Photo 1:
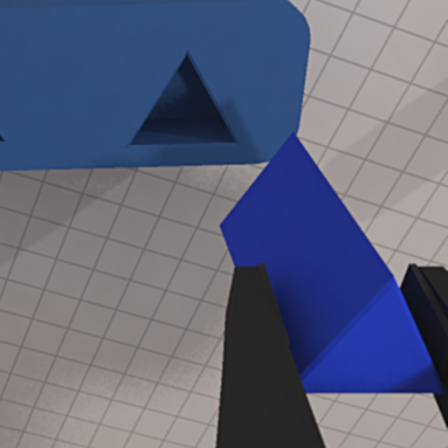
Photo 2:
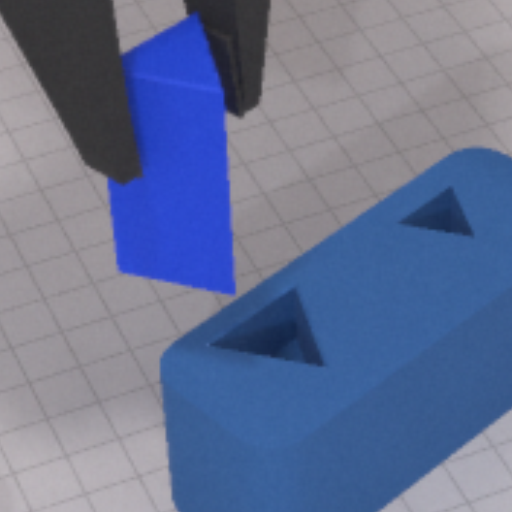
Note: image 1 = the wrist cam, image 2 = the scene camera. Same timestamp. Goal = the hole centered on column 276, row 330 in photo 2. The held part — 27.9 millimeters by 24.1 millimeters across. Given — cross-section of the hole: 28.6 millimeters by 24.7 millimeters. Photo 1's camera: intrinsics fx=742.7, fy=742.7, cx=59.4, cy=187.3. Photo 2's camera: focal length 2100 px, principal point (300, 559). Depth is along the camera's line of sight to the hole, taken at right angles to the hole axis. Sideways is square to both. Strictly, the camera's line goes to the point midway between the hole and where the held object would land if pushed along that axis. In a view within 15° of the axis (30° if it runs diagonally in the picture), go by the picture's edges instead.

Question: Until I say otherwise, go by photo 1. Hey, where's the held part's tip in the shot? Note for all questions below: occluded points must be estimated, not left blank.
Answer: (282, 193)
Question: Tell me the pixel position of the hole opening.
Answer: (184, 116)
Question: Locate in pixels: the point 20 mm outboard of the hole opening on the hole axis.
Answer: (196, 148)
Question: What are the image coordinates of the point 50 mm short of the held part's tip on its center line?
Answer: (359, 332)
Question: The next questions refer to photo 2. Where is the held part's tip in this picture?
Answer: (188, 262)
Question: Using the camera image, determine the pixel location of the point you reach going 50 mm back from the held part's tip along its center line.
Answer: (174, 83)
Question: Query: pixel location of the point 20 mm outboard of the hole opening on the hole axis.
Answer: (274, 267)
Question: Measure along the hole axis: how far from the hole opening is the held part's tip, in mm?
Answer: 28.9 mm
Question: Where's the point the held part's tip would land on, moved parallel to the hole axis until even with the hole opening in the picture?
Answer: (195, 353)
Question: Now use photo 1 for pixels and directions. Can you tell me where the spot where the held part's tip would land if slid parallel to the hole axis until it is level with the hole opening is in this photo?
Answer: (253, 141)
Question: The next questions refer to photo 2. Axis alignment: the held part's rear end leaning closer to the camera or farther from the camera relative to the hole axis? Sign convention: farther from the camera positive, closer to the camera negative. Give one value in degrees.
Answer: -0.2
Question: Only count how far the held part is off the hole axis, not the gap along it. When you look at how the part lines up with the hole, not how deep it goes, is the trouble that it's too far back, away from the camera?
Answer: No
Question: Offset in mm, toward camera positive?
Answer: 6.4 mm
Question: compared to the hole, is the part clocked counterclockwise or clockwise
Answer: clockwise
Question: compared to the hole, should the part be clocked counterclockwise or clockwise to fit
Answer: counterclockwise
